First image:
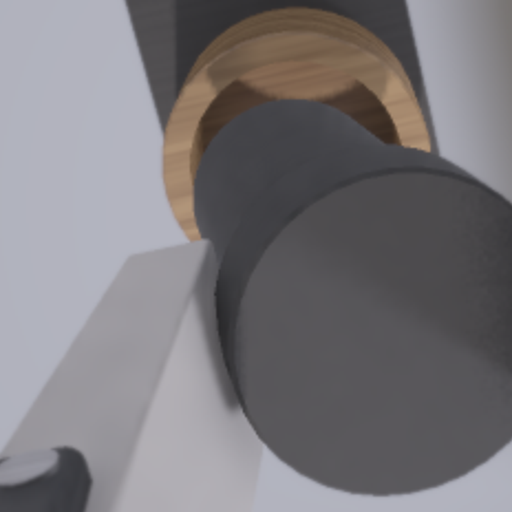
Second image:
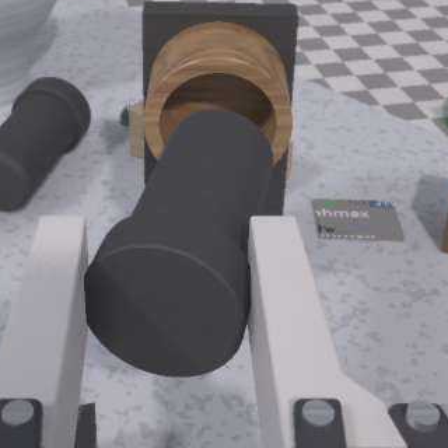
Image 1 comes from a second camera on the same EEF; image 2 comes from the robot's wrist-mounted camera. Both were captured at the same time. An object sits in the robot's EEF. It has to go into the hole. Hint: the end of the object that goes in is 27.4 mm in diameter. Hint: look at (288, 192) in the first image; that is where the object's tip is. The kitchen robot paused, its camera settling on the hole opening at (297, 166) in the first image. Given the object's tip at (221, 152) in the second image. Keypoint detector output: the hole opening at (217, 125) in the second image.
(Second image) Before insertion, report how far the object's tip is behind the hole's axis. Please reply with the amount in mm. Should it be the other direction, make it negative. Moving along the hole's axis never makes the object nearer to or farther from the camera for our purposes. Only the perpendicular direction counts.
+0.1

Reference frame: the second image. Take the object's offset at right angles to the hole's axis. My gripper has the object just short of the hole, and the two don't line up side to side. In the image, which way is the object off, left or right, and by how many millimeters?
Right, 1.1 mm

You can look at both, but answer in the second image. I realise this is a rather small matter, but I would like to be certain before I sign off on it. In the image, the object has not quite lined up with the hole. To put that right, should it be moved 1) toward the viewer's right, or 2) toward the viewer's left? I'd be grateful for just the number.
2

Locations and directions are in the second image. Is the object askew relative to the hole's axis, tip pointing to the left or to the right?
Right

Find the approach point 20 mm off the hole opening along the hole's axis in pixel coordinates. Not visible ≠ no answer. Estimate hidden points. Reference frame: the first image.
(295, 204)

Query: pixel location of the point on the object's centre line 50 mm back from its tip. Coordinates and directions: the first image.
(371, 298)

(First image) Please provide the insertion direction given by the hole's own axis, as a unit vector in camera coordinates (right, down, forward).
[-0.05, -0.28, 0.96]

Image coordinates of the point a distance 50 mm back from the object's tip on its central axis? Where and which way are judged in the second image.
(175, 274)

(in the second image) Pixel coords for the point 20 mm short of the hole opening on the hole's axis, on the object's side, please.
(217, 164)

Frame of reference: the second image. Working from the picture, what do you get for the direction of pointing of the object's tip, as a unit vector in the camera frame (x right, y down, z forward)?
[0.25, -0.46, 0.85]

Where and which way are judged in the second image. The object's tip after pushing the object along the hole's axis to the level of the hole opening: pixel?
(221, 126)

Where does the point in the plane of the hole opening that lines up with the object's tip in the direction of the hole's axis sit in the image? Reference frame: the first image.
(290, 167)
